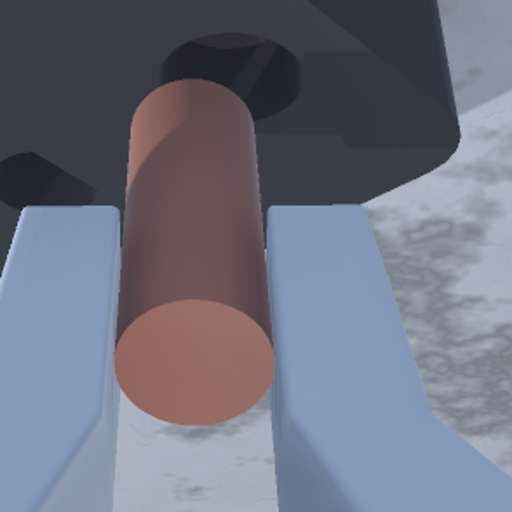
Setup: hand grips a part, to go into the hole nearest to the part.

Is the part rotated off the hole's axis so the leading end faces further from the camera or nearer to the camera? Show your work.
If it were straight, the part would be seen about 54° from end-on
It's seen about 32° from end-on
Its back end leans 54 - 32 = 22° nearer to the camera, so its leading end points further from the camera
Final answer: further

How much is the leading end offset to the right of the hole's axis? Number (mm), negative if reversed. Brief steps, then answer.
Leading end at (192, 132), hole at (230, 80)
Gap along the axis ≈ 7.8 mm
Pushed straight in, it lands at (192, 81)
Its miss has a component of 38.0 px to the left
Scale that way ≈ 8.02 px/mm
Offset = 38.0 / 8.02 = 4.7 mm
Final answer: -4.7
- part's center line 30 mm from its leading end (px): (193, 296)
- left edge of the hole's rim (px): (157, 80)
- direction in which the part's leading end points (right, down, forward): [0.01, -0.40, 0.92]
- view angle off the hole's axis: 52°
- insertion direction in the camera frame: [0.02, -0.71, 0.71]
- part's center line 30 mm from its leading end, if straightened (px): (192, 368)
